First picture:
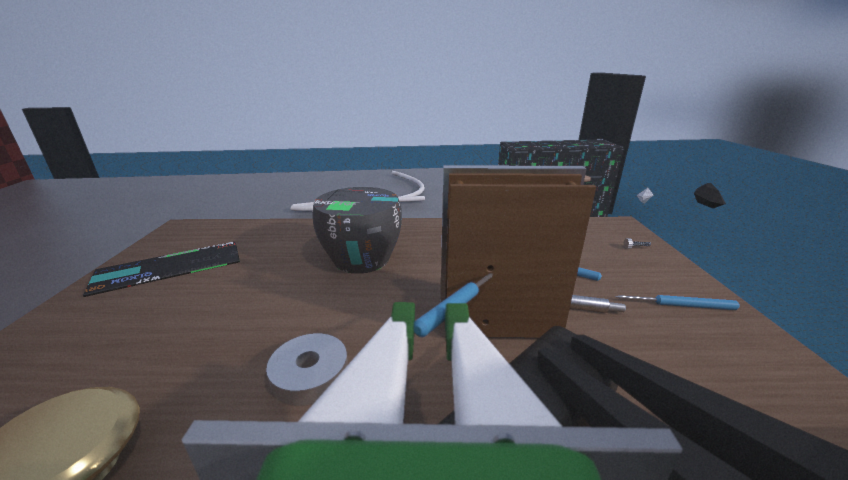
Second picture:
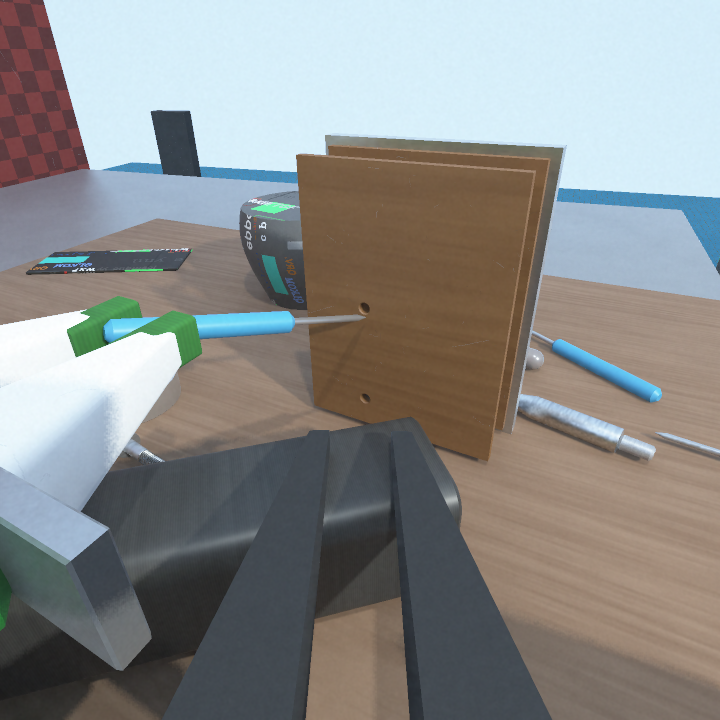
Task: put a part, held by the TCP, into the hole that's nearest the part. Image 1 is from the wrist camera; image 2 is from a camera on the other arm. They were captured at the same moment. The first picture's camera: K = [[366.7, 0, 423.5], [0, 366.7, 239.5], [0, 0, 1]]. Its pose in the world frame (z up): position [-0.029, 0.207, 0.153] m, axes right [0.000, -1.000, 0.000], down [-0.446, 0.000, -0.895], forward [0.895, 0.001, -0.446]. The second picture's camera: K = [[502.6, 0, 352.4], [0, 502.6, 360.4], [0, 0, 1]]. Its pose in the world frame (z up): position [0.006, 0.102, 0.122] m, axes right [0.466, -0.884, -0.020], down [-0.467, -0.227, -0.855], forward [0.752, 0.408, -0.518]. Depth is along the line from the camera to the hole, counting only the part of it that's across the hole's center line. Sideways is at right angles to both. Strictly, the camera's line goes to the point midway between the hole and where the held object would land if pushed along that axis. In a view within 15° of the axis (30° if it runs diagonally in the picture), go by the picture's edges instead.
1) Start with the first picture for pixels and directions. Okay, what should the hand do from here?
Tilt the part's back end 23° right and 22° to the far side, pivoting on its leading end. Shift the part 2.7 mm to the near side. Then slide it straight in.
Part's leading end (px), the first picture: [492, 273]
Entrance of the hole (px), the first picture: [490, 268]
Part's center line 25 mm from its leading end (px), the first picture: [474, 287]
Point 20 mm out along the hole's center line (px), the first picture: [496, 289]
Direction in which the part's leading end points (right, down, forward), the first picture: [0.50, -0.18, 0.85]
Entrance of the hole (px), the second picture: [364, 308]
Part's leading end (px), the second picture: [365, 317]
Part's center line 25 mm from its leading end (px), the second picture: [298, 321]
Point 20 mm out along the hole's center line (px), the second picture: [333, 334]
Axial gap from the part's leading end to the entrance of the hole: 1.2 mm
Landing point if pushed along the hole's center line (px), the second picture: [367, 315]
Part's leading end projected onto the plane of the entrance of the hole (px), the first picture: [492, 272]
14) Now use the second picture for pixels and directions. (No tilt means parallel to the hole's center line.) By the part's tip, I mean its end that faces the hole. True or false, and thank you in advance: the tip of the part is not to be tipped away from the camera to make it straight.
False
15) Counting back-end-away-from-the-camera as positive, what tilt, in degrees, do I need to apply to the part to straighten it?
-12 degrees
